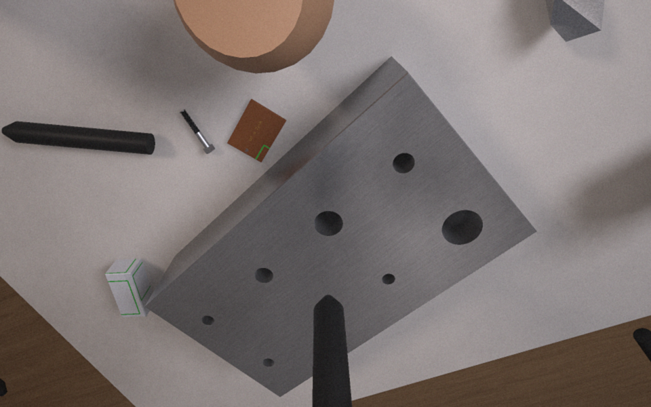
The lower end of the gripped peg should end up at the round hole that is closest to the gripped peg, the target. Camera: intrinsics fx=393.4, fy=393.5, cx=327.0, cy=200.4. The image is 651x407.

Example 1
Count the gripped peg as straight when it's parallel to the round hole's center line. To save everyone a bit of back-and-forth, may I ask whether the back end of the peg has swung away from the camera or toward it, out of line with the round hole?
Toward

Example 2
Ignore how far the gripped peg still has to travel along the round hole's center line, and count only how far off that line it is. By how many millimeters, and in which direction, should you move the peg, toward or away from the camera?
12 mm toward the camera
